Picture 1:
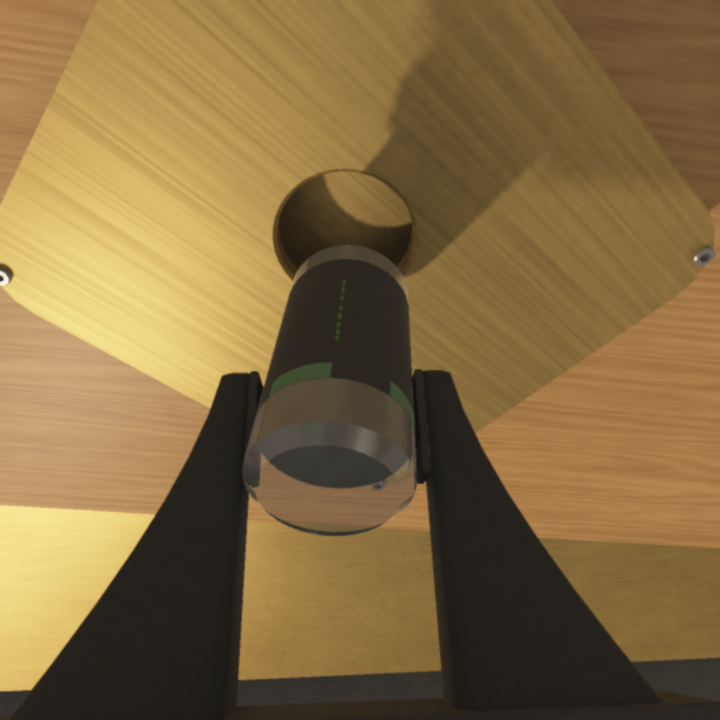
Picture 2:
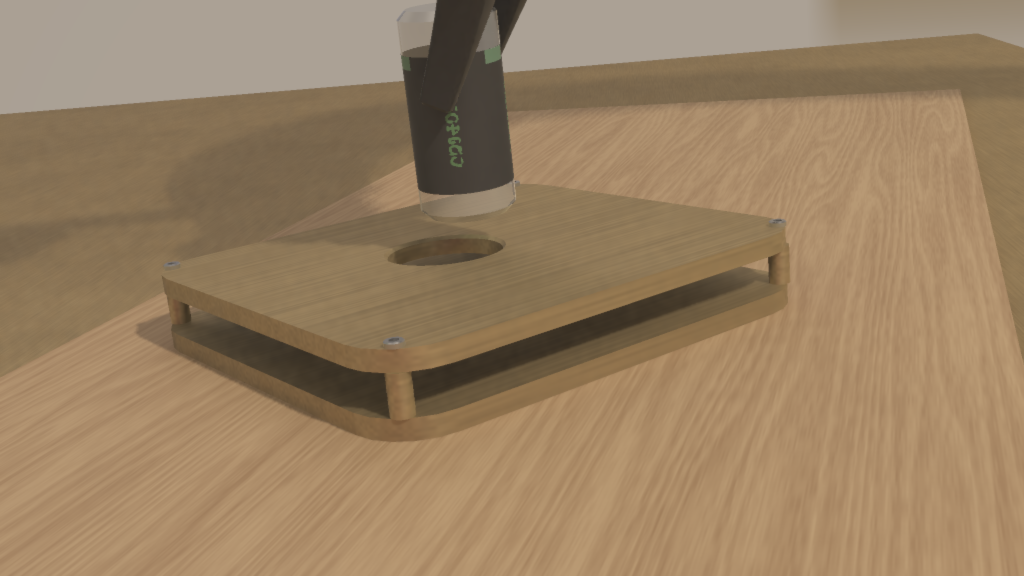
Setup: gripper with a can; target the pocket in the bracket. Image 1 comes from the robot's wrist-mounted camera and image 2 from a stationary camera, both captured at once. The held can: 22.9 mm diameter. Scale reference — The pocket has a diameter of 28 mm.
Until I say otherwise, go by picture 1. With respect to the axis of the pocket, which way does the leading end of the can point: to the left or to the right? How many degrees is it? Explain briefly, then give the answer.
Leading end at (350, 292)
30 mm back along its center line: (338, 396)
If it were straight, that would be at (349, 396)
The difference has a component of 10.8 px to the left
At about 6.44 px/mm, that's 10.8 / 6.44 = 1.7 mm
Its tail end leans asin(1.7 / 30) = 3° that way, so its leading end points to the right
Final answer: 3° right
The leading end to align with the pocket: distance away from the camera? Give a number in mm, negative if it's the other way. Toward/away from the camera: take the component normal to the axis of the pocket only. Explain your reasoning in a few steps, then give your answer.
Picture 1: leading end at (350, 292), pocket at (345, 241)
Picture 2: leading end at (469, 211), pocket at (444, 249)
Let g be the gap along the axis, d the offset away from picture 1's camera, and s the offset to the right in picture 1
s ≈ 1.1 mm
In picture 1 it looks 10.0 mm out along the axis: 0.45 g + 0.89 d - 0.01 s = 10.0
In picture 2 it looks 8.4 mm out along the axis: 0.97 g - 0.06 d + 0.22 s = 8.4
Solving: g = 8.8 mm, d = 6.8 mm
Final answer: -6.8
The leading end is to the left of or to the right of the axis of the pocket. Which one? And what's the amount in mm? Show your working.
Leading end at (350, 292), pocket at (345, 241)
Gap along the axis ≈ 8.9 mm
Pushed straight in, it lands at (350, 270)
Its miss has a component of 5.2 px to the right
Scale that way ≈ 4.81 px/mm
Offset = 5.2 / 4.81 = 1.1 mm
Final answer: 1.1 mm right
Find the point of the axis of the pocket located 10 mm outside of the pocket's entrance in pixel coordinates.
(344, 265)
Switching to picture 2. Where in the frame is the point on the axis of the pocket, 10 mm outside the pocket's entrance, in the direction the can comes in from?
(440, 209)
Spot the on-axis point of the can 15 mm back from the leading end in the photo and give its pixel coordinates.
(462, 150)
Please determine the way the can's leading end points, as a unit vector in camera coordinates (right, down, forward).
[0.10, 0.94, 0.32]
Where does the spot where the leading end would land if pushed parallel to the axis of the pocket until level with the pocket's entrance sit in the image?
(473, 247)
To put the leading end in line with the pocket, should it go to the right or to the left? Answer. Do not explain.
left
